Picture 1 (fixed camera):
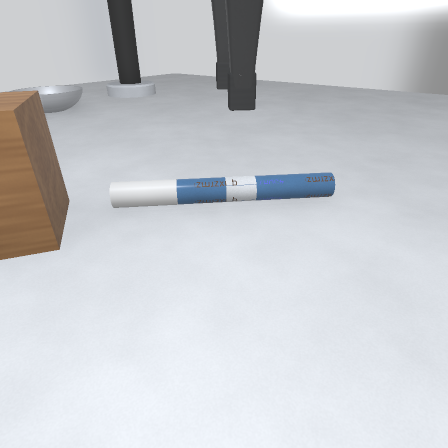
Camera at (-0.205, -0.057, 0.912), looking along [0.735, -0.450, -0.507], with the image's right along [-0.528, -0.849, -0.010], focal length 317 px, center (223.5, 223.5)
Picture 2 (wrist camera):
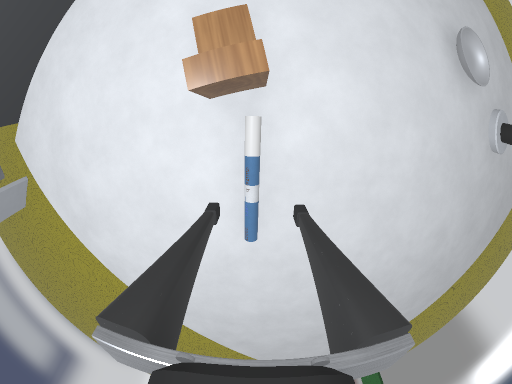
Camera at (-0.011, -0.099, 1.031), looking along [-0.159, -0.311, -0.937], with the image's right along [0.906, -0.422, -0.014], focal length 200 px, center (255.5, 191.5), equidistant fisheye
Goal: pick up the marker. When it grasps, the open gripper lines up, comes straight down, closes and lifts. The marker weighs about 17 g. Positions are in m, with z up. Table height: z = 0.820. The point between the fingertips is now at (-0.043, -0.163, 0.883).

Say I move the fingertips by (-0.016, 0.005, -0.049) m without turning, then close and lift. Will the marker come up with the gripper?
No

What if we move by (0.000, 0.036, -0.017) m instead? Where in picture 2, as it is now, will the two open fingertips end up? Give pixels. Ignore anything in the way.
(204, 165) and (274, 166)

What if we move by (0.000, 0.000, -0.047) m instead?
(228, 189) and (286, 191)

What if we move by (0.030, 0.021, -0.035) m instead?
(243, 162) and (307, 164)

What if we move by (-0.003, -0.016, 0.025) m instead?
(221, 243) and (302, 244)

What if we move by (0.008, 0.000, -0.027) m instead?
(232, 194) and (297, 195)

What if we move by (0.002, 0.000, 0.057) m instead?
(206, 249) and (311, 252)

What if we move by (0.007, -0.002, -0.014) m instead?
(230, 201) and (299, 203)
